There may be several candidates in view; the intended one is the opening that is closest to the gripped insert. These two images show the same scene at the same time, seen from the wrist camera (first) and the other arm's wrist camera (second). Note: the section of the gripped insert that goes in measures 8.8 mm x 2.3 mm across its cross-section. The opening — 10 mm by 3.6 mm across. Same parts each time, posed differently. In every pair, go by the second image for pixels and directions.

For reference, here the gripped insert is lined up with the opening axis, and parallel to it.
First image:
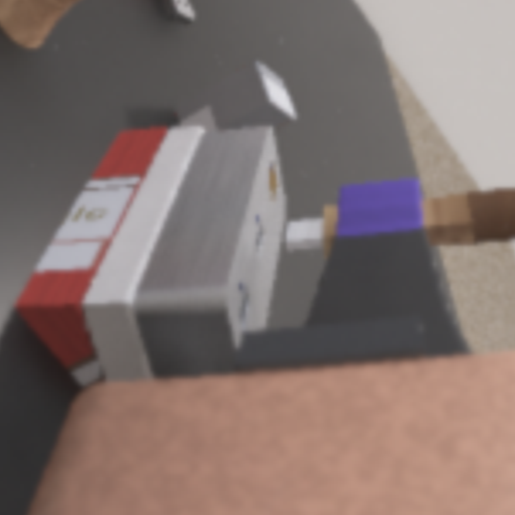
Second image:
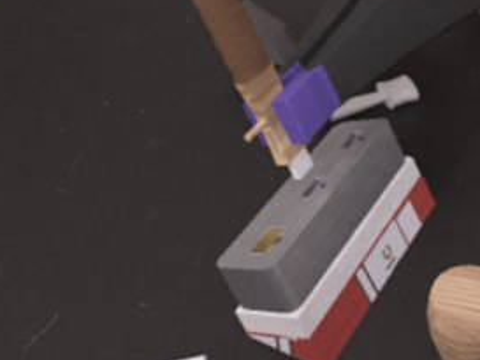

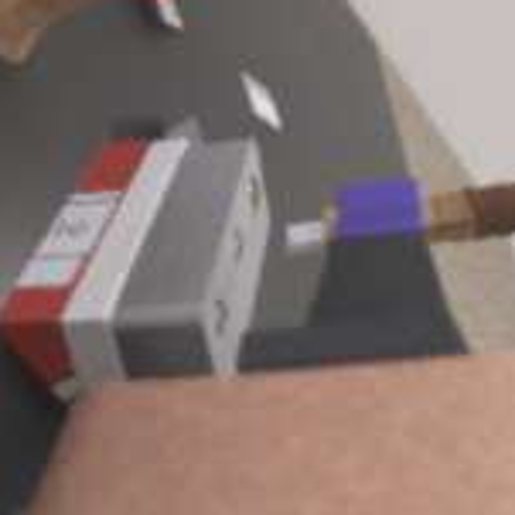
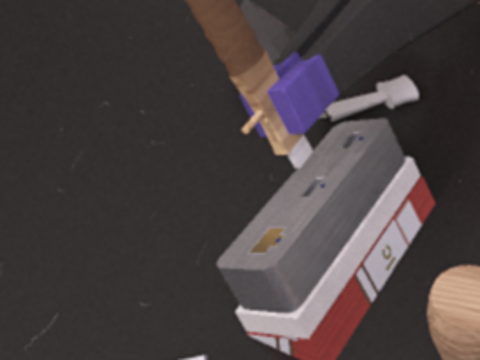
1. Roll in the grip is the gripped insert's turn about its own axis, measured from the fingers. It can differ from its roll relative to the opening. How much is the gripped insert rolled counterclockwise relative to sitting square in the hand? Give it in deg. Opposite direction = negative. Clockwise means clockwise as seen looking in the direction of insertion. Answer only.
0.0
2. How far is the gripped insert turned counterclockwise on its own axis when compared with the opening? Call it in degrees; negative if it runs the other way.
0.0
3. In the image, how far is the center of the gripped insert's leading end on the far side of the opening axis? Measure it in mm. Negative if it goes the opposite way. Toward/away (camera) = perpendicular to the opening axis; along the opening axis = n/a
-1.6
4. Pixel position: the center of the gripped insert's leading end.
[304, 159]
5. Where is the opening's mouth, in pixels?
[312, 186]
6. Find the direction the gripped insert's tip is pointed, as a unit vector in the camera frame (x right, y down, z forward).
[0.43, 0.81, 0.39]
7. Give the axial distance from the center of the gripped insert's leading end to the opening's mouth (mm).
11.2

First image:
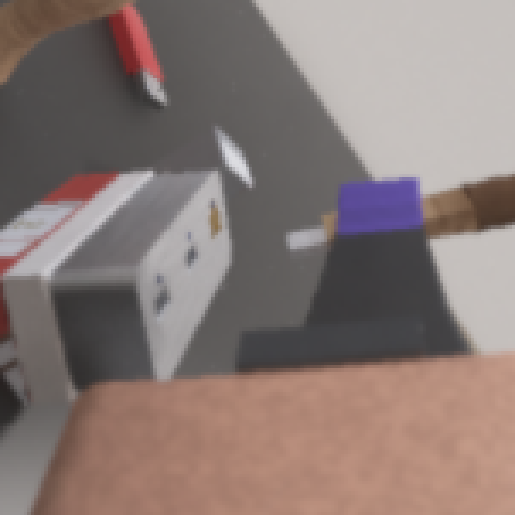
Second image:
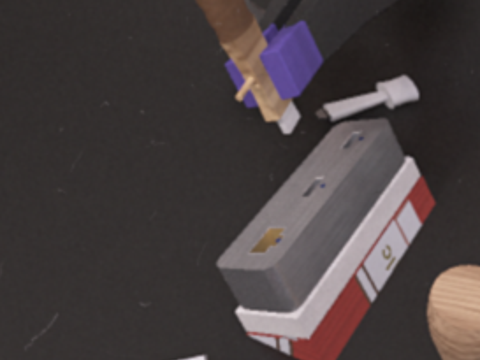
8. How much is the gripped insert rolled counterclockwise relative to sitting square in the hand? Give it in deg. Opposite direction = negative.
-5.5
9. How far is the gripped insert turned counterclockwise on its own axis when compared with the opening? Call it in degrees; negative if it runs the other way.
6.6
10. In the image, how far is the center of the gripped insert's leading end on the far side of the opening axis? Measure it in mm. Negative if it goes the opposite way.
1.1
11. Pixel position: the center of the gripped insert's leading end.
[292, 125]
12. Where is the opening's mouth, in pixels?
[312, 186]
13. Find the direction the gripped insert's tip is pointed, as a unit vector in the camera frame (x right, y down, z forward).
[0.40, 0.79, 0.47]
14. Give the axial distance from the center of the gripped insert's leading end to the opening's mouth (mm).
23.4

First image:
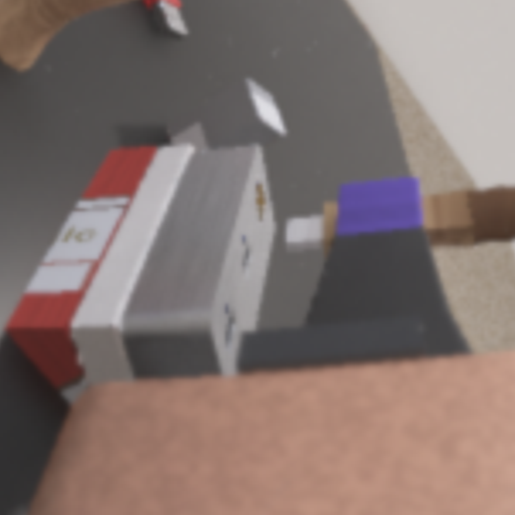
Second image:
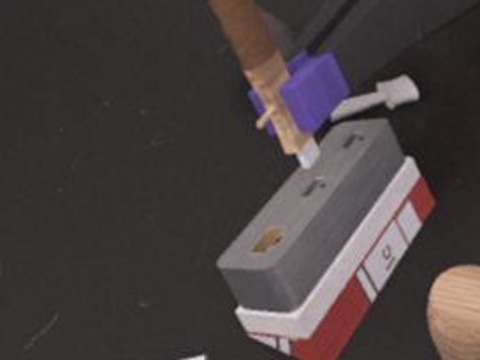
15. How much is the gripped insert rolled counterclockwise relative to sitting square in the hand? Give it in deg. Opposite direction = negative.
7.1
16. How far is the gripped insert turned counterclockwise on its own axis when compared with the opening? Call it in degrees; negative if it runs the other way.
7.1
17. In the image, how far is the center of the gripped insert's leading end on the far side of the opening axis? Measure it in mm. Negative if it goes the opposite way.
-3.6
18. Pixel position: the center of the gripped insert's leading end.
[312, 161]
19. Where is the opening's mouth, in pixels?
[312, 186]
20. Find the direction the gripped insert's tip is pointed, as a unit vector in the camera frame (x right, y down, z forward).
[0.40, 0.85, 0.33]
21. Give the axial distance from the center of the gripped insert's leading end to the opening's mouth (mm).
10.3

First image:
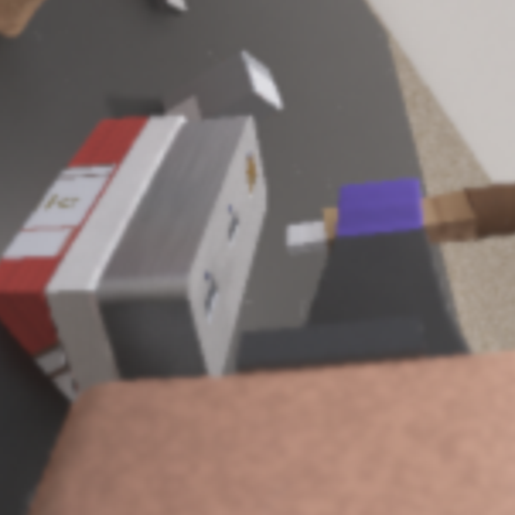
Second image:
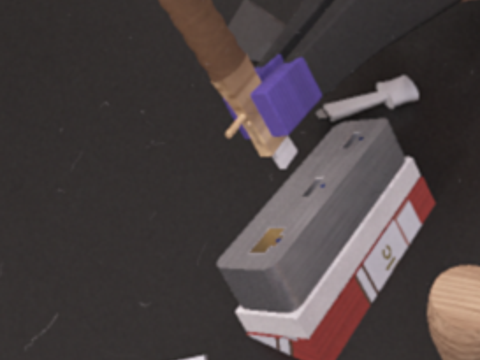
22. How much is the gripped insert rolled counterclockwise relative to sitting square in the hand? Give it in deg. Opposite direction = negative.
0.0
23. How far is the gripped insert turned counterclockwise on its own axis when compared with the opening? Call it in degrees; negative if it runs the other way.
0.0
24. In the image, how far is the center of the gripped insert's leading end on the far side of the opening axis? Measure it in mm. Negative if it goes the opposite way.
2.9
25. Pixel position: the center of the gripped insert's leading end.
[288, 160]
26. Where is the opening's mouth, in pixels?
[312, 186]
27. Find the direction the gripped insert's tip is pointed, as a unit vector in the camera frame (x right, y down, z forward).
[0.45, 0.79, 0.41]
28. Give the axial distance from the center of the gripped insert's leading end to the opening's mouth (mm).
11.7

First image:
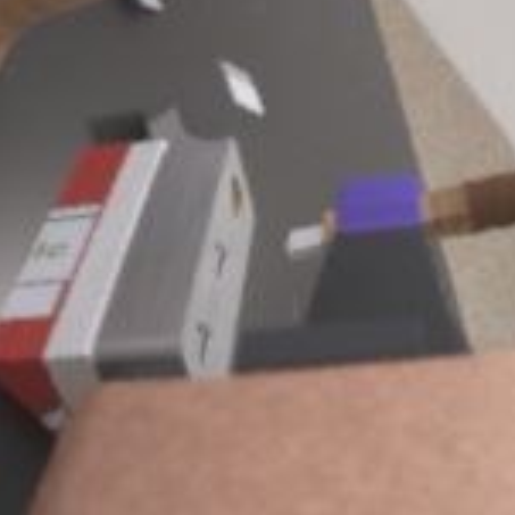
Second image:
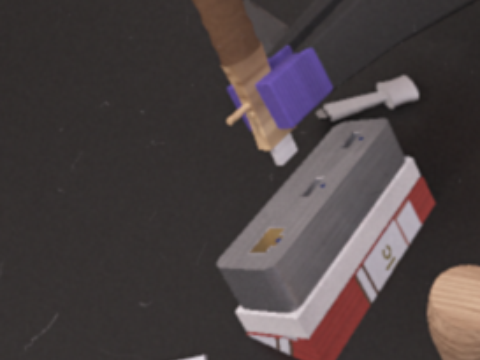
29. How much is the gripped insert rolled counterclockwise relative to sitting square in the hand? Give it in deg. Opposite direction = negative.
0.0
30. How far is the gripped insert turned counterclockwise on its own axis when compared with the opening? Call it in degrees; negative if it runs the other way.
-5.1
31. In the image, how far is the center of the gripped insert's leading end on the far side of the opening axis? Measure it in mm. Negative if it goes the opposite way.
-2.8
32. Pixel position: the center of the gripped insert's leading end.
[287, 157]
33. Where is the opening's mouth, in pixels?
[312, 186]
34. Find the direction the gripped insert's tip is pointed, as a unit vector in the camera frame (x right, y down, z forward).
[0.33, 0.86, 0.39]
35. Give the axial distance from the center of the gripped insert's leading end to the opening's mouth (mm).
15.3
